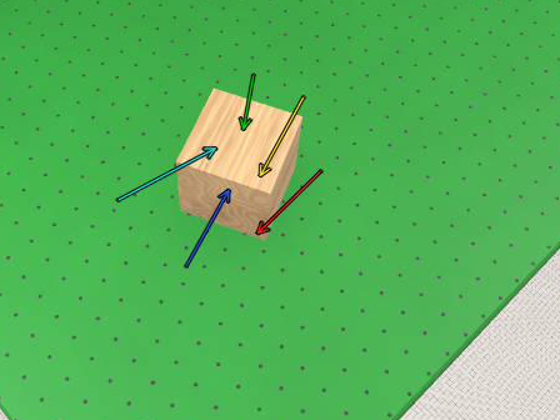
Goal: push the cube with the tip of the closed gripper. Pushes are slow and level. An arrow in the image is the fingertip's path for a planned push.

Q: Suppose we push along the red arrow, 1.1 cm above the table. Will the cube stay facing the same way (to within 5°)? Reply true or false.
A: false
